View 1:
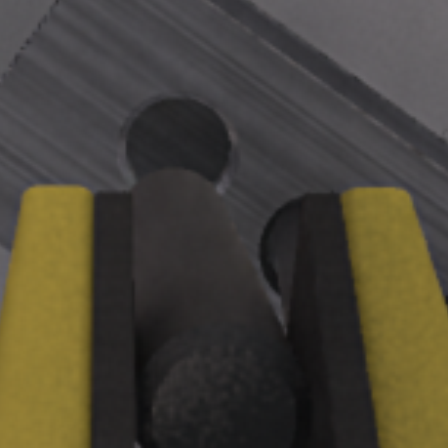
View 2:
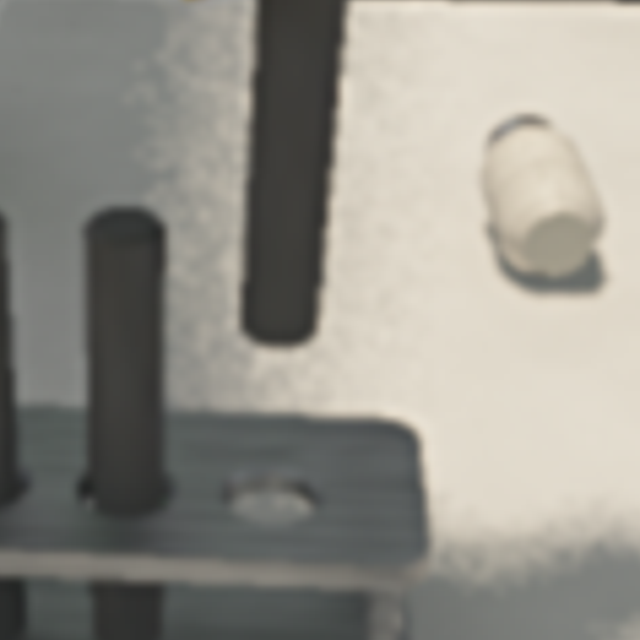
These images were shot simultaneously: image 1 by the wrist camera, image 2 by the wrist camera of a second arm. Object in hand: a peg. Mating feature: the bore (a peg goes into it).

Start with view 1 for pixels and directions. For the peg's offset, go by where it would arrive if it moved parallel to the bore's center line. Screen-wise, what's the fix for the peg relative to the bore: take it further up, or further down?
Take it further up on the screen.
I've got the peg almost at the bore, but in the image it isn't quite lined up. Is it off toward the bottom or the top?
bottom
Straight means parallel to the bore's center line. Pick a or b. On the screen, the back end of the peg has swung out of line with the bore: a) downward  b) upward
b
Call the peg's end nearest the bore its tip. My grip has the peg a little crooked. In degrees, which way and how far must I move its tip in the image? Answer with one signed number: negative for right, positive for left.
-4°
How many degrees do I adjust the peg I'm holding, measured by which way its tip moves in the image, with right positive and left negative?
4°
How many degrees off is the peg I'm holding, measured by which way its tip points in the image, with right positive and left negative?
-4°
